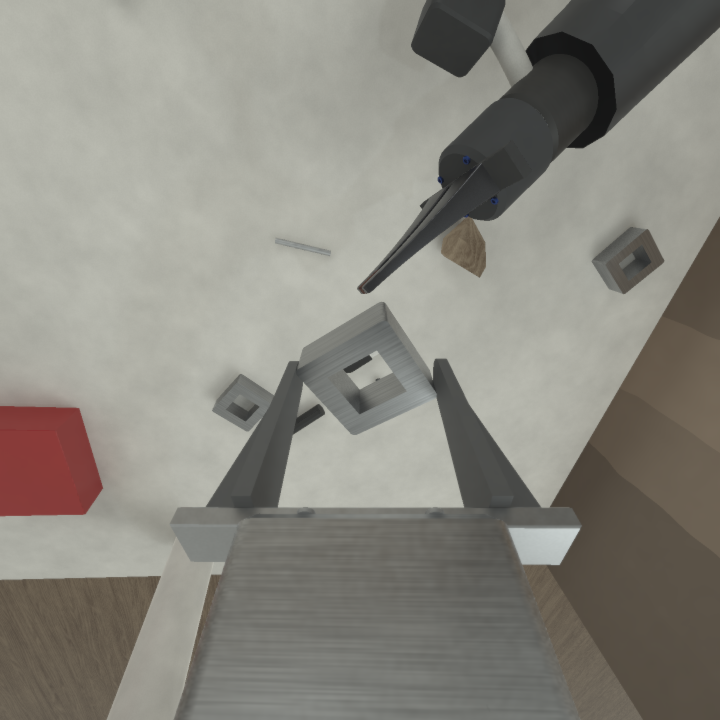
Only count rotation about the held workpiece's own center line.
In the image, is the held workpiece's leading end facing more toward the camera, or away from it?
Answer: away
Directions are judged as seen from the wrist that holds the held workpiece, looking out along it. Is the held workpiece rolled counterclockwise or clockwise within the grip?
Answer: counterclockwise
